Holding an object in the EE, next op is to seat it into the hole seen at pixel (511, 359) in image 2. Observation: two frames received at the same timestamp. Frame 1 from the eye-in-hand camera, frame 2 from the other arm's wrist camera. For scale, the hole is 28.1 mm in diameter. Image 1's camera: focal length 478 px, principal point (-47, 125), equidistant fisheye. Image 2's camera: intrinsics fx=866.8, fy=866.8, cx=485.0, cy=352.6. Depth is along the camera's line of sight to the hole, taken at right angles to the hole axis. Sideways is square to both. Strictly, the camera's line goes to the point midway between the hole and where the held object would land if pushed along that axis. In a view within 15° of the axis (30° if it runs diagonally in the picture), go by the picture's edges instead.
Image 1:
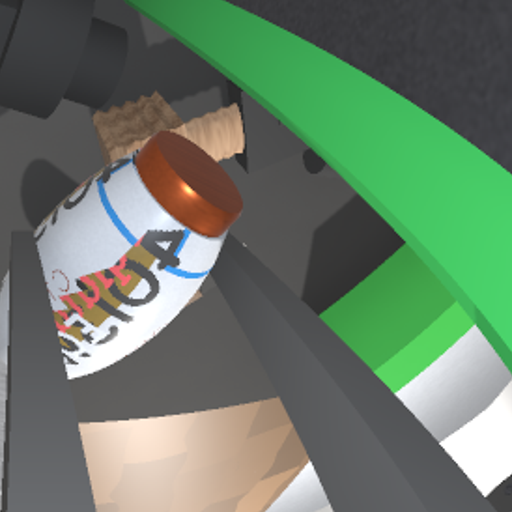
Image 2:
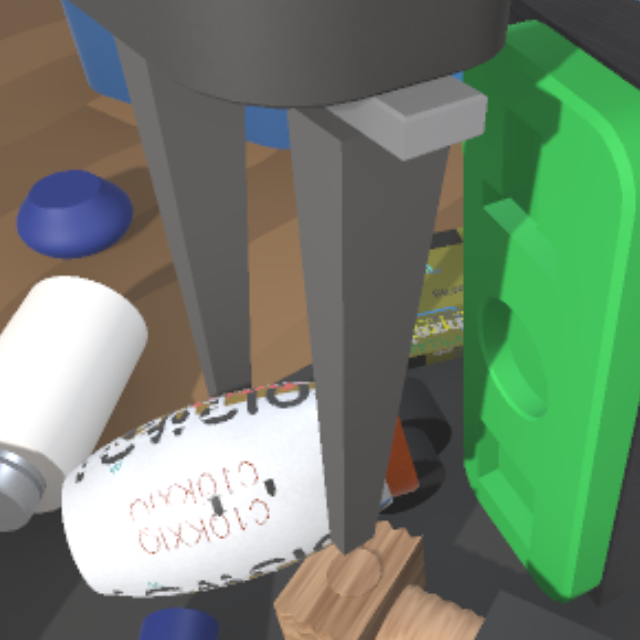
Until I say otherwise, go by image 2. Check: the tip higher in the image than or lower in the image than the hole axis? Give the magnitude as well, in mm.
lower, 5.7 mm
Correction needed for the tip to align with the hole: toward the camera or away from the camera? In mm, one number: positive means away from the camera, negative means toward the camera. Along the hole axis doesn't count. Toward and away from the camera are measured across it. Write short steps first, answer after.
Image 2: tip at (403, 433), hole at (511, 359)
Image 1: tip at (201, 169), hole at (321, 111)
Let g be the gap along the axis, d the offset away from image 2's camera, and s the offset downward in image 2
s ≈ 5.7 mm
In image 2 it looks 29.6 mm out along the axis: 0.92 g + 0.39 d - 0.01 s = 29.6
In image 1 it looks -18.1 mm across the axis (right is positive): -0.99 d + 0.11 s = -18.1
Solving: g = 24.2 mm, d = 18.9 mm
=> -18.9
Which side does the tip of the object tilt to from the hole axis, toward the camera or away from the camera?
toward
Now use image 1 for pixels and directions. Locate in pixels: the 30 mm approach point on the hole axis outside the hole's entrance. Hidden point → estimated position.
(249, 247)
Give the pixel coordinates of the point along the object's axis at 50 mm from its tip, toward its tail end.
(74, 301)
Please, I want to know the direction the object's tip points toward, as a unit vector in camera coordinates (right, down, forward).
[0.41, -0.75, -0.52]
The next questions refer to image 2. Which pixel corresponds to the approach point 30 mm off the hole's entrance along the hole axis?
(389, 411)
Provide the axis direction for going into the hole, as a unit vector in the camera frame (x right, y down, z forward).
[0.86, -0.36, 0.37]
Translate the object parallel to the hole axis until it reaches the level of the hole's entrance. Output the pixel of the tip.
(492, 394)
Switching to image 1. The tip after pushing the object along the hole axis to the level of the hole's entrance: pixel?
(245, 65)
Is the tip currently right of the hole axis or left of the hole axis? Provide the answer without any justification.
left
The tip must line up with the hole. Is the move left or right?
right
